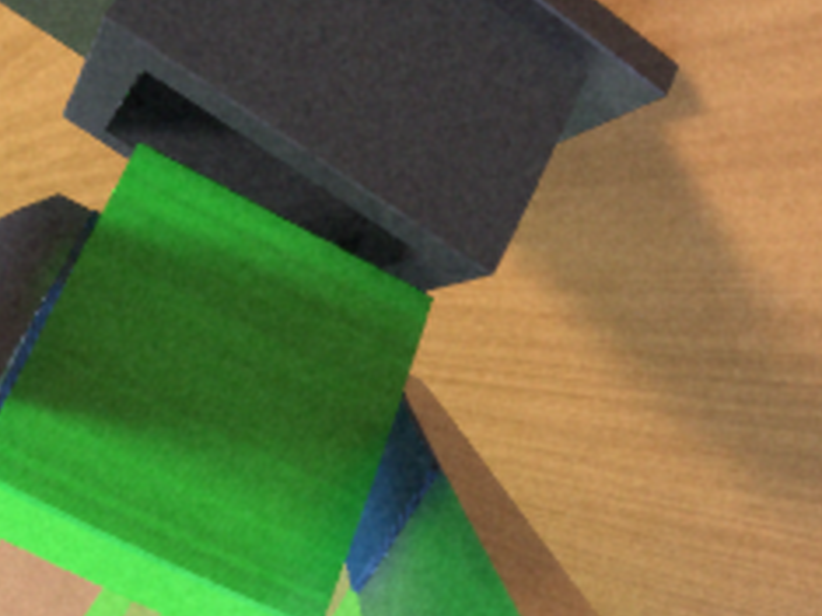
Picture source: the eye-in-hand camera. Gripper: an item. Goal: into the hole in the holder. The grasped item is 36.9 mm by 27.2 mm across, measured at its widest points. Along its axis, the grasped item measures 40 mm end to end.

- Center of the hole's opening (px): (251, 187)
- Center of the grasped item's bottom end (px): (250, 263)
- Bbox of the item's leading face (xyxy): [94, 143, 428, 360]
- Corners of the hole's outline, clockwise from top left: (141, 68), (424, 255), (338, 282), (104, 130)
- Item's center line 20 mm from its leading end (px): (187, 409)
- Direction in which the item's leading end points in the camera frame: [0.35, -0.78, 0.52]
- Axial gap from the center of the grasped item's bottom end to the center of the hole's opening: 0.008 m
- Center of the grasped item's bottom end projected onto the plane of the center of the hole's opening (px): (282, 207)
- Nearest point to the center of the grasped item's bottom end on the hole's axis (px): (218, 243)

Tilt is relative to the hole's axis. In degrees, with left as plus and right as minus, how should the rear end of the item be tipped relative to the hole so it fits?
+6°

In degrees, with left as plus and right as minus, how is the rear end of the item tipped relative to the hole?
-6°

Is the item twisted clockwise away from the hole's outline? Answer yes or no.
No

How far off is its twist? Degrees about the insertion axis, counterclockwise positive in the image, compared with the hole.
+3

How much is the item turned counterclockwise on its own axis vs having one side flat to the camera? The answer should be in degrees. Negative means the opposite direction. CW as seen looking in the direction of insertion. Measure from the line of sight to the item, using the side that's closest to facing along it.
-9

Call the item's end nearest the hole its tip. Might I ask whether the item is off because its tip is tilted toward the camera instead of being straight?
No

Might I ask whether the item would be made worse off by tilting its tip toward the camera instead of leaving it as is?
No
